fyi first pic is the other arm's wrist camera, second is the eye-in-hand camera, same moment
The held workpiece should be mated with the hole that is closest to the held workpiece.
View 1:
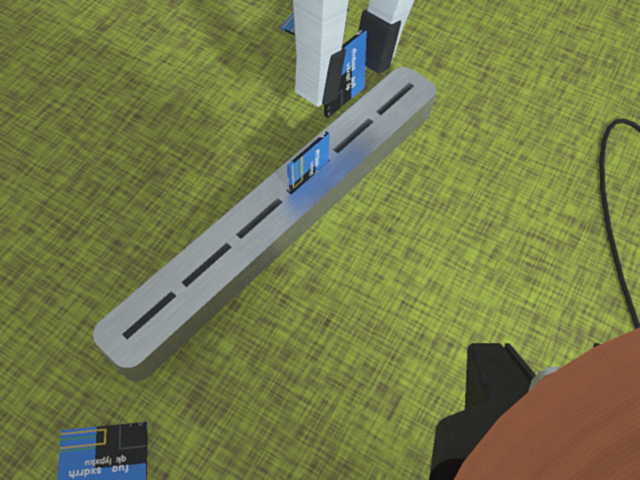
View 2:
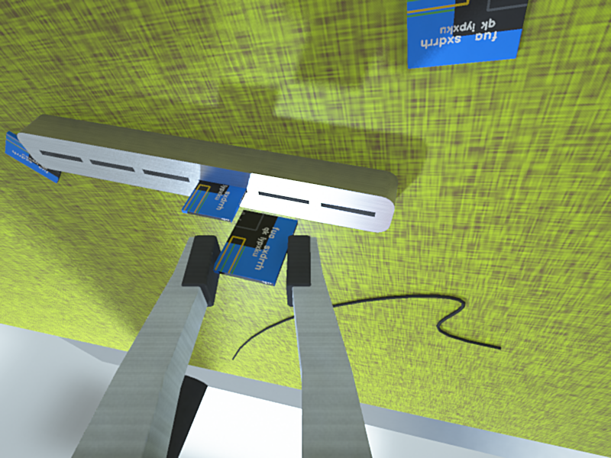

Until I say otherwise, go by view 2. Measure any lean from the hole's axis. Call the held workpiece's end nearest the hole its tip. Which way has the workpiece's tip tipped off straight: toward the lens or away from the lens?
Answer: Away from the lens, by 4°.
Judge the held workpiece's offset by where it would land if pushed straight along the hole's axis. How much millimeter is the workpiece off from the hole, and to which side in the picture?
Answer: 2.1 mm to the left
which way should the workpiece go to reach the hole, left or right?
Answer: right
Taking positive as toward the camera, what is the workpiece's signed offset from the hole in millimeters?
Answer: +6.5 mm
